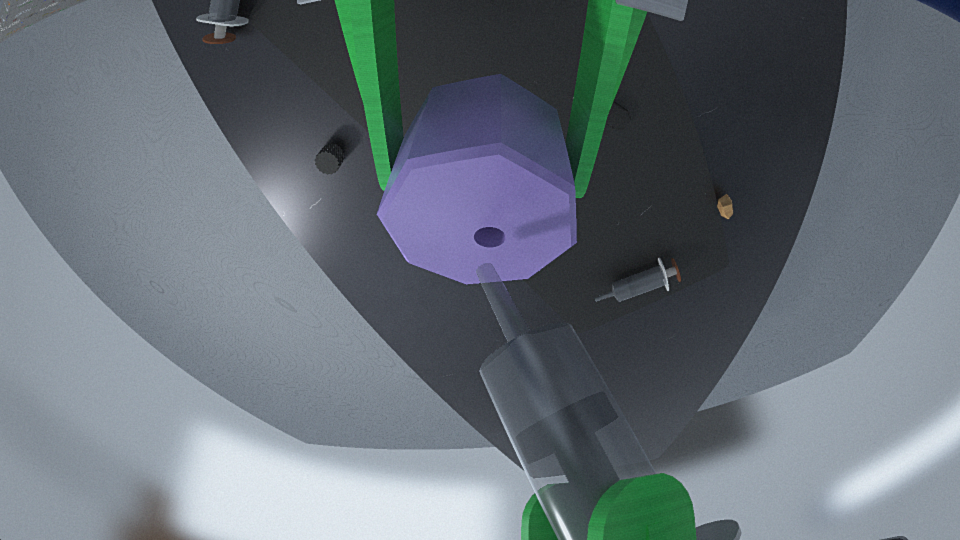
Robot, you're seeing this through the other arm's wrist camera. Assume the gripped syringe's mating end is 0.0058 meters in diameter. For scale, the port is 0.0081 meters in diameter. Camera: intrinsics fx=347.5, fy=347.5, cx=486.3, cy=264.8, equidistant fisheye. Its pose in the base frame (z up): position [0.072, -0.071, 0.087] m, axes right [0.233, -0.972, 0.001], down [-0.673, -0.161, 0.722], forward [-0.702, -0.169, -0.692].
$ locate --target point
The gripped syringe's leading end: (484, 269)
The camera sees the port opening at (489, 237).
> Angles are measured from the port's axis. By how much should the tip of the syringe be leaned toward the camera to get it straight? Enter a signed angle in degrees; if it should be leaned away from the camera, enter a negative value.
3°
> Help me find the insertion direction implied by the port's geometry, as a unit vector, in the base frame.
[0.15, 0.00, -0.99]
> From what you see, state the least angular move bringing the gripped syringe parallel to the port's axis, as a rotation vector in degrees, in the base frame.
[-23, -8, -3]
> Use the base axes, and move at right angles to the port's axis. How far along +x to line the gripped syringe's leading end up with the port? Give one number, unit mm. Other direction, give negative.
4
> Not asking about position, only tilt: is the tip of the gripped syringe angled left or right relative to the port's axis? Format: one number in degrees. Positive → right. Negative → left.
-24
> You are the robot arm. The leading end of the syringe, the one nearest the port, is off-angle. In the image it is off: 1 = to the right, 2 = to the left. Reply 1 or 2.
2
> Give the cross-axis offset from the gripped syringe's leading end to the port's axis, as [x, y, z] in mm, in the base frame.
[4.0, -0.1, 0.6]
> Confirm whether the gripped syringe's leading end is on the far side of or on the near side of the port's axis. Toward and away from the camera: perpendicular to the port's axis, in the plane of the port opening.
Far side
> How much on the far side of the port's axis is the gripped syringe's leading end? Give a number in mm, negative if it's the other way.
4
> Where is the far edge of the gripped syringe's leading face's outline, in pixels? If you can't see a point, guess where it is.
(484, 274)
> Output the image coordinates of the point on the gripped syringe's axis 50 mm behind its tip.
(581, 457)
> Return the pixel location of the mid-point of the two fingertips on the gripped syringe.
(595, 481)
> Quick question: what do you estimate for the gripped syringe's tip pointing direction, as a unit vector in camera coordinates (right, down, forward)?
[-0.38, -0.73, 0.56]
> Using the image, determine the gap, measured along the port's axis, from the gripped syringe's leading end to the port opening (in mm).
7 mm
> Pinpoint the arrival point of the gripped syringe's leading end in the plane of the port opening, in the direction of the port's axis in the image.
(485, 247)
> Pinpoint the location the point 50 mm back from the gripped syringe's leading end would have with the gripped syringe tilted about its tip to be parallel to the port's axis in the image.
(475, 480)
